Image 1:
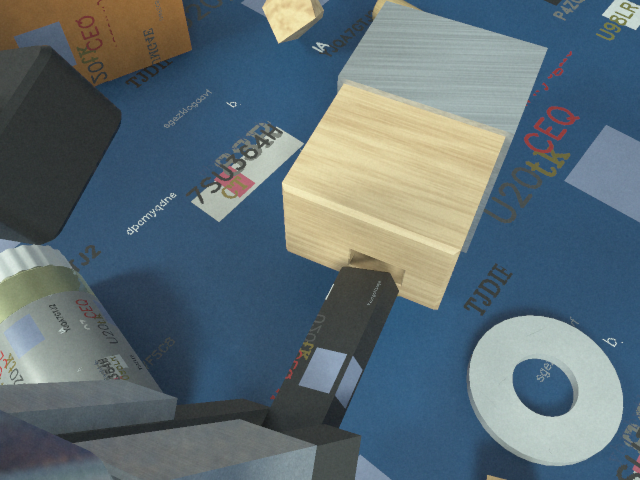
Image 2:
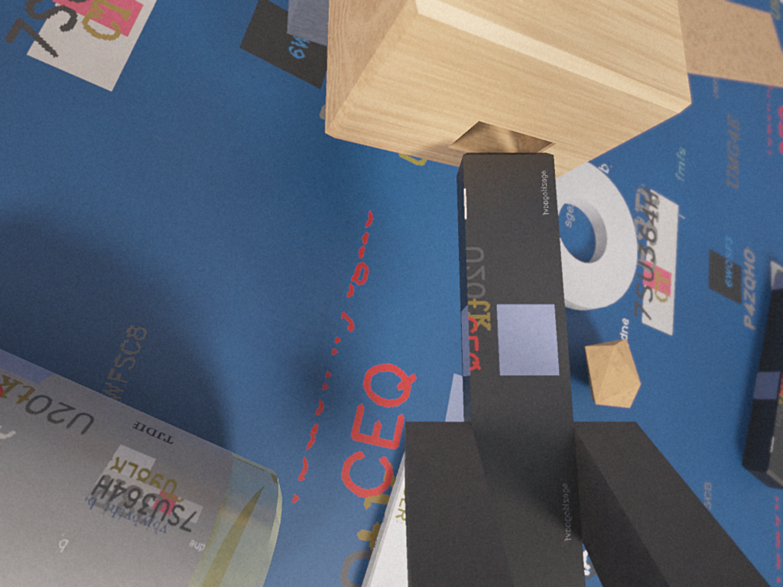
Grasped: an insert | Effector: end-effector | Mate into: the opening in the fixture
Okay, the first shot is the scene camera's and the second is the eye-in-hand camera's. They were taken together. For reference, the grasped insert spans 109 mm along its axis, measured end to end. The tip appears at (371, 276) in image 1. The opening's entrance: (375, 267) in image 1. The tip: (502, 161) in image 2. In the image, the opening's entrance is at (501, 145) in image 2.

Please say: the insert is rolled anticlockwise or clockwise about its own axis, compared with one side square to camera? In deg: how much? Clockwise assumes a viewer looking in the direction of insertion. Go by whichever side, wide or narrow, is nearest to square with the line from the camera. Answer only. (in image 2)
15° clockwise

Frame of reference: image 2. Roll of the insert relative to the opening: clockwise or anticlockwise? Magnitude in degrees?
25° anticlockwise
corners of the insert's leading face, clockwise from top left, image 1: (347, 266), (389, 272), (396, 285), (354, 279)
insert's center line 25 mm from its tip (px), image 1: (343, 334)
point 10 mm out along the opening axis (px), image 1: (365, 289)
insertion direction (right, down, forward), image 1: [0.42, -0.76, 0.49]
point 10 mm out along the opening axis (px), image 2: (503, 186)
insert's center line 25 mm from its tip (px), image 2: (507, 267)
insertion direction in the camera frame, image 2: [0.00, -0.98, 0.19]
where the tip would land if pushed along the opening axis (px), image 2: (501, 145)
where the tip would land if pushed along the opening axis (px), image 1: (375, 267)
